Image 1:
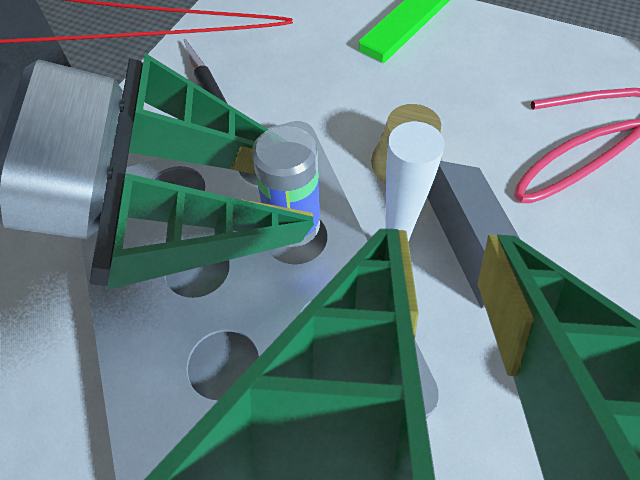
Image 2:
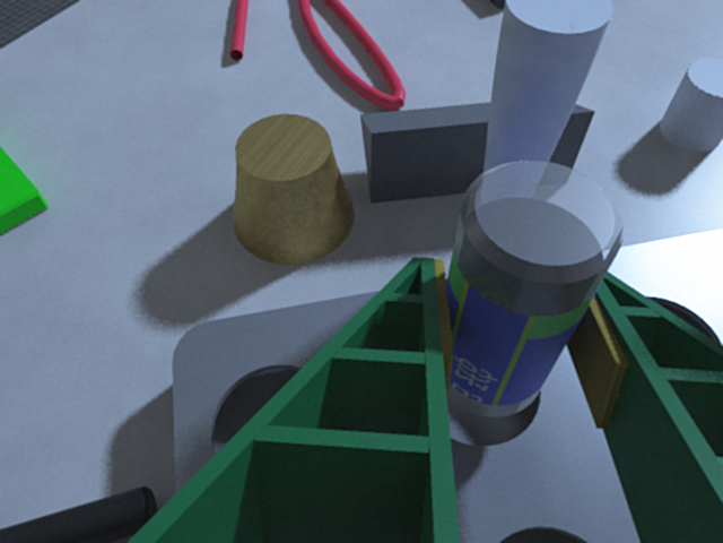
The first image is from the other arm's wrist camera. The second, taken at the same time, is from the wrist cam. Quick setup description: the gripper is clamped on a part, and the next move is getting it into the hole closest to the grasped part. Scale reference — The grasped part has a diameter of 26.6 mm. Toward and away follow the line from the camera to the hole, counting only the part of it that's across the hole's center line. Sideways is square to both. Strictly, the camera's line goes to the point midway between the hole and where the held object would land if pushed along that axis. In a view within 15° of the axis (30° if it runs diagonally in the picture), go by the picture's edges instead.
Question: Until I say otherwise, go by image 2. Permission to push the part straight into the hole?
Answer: Yes. It's lined up and straight, so push it straight in.
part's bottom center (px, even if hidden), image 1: [293, 225]
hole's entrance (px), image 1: [295, 236]
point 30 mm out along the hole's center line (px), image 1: [292, 202]
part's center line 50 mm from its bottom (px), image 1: [285, 160]
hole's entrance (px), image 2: [476, 384]
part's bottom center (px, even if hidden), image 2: [486, 367]
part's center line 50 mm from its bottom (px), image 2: [532, 240]
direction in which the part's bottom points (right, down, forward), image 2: [0.01, 0.58, 0.82]
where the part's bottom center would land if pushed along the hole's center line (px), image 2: [479, 386]
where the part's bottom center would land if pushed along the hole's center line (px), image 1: [294, 237]
